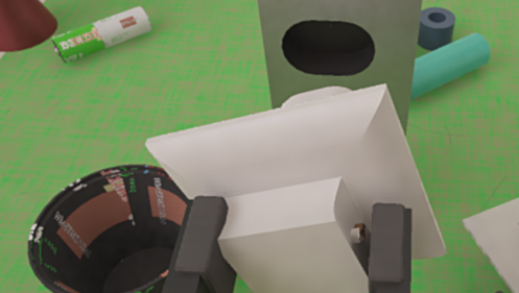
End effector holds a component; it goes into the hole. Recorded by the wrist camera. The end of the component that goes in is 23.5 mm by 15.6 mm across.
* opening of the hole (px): [328, 49]
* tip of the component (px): [323, 112]
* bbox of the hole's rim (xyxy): [281, 20, 374, 76]
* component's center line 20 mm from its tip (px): [314, 167]
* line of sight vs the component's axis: 40°
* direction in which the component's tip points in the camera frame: [0.08, -0.74, 0.67]
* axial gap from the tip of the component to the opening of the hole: 24 mm
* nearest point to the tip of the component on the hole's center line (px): [320, 106]
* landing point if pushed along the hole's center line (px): [331, 55]
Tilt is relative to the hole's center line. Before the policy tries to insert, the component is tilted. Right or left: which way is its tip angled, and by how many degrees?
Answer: Right, 2 degrees
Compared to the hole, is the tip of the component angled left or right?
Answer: Right.
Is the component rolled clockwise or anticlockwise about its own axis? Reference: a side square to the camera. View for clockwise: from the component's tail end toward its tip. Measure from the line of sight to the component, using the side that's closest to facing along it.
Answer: anticlockwise
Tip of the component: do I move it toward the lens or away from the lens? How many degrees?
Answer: Toward the lens, 3°
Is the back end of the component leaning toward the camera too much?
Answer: Yes
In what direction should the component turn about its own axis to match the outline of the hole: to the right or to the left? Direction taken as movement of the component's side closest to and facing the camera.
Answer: right
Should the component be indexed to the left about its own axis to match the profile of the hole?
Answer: no
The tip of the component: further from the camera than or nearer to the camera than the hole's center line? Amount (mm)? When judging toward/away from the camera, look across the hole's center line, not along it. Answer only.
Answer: further, 2 mm
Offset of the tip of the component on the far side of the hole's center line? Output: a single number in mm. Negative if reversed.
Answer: +2
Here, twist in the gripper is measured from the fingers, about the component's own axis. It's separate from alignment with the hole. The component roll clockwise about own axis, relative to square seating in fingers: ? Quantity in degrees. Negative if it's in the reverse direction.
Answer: -18
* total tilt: 3°
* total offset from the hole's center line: 2 mm
